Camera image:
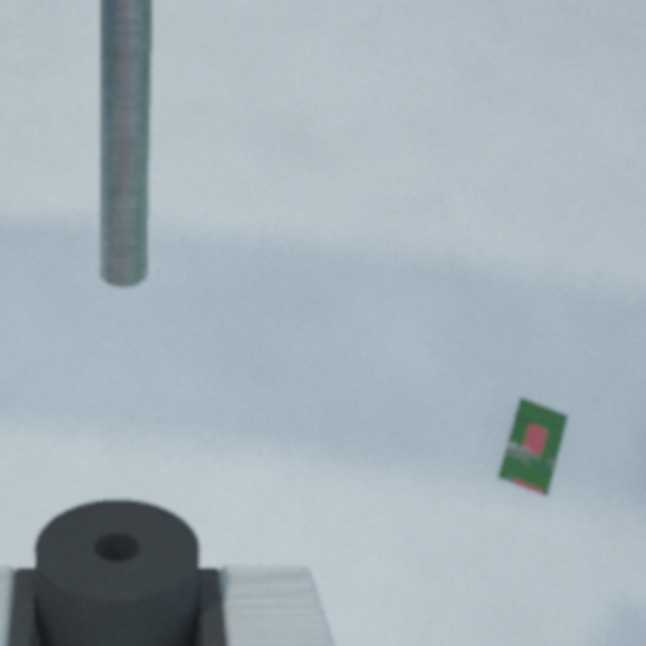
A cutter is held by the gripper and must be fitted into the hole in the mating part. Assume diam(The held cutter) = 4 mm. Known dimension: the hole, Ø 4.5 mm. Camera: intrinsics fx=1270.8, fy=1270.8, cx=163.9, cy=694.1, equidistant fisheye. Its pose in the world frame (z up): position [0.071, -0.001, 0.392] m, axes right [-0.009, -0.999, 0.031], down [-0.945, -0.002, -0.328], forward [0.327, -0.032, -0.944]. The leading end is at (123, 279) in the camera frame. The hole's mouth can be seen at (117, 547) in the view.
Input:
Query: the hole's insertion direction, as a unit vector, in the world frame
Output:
[-0.44, 0.00, -0.90]
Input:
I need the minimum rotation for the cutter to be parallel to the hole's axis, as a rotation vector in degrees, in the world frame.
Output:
[0, 0, 0]
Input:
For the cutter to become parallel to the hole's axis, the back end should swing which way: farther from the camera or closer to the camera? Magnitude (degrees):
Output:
0°
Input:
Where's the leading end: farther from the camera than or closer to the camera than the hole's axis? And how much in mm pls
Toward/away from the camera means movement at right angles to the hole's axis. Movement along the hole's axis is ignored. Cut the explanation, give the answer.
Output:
0.6 mm farther
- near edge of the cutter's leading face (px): (123, 287)
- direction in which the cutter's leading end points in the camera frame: [-0.02, 0.71, 0.70]
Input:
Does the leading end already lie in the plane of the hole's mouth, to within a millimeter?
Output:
no
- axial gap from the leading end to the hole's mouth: 28.1 mm
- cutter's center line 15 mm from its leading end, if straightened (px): (125, 111)
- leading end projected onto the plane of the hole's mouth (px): (121, 543)
